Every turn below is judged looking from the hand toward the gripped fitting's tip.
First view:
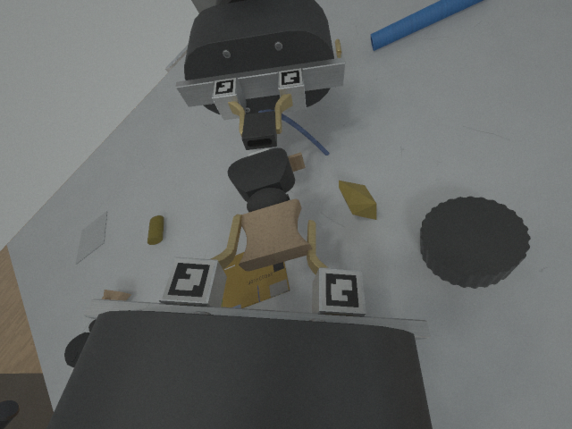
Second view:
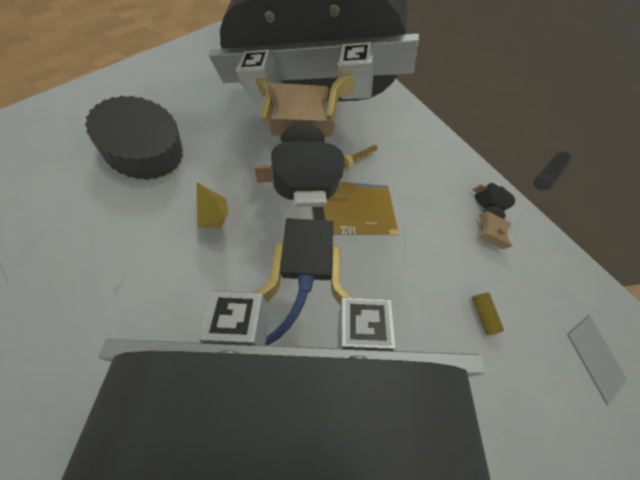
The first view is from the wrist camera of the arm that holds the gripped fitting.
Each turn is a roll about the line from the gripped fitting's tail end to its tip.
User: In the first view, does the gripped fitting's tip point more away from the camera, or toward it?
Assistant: away

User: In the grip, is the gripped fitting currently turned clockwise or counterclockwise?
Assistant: counterclockwise
